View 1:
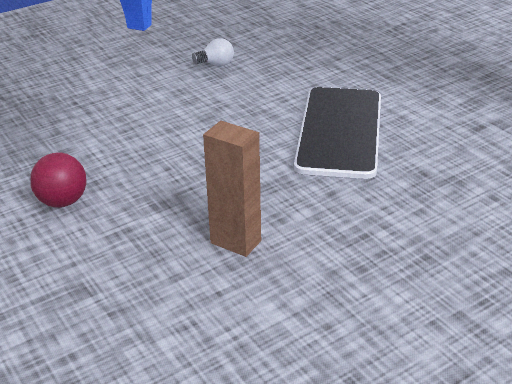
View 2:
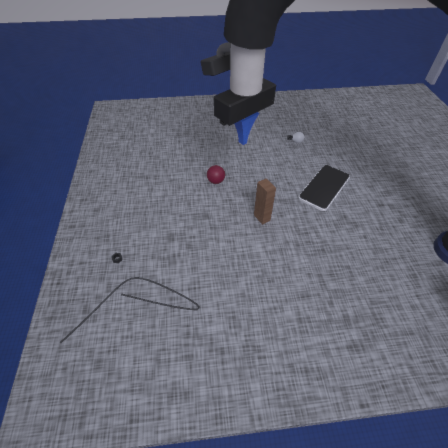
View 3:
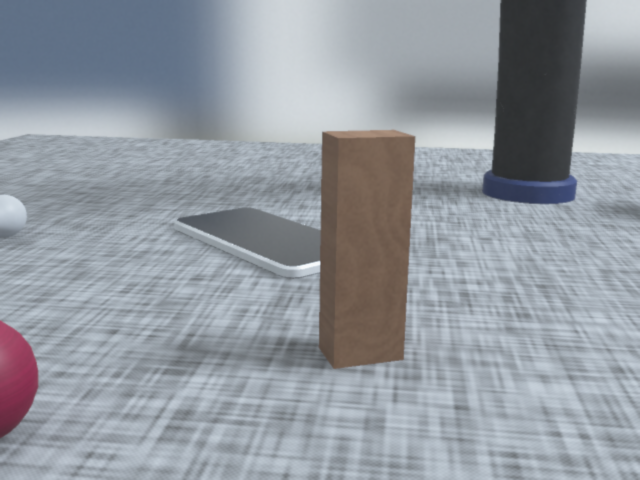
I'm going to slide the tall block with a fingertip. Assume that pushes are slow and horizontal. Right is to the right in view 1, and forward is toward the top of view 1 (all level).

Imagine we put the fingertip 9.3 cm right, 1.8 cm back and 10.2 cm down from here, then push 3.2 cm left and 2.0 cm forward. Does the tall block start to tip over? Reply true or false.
true
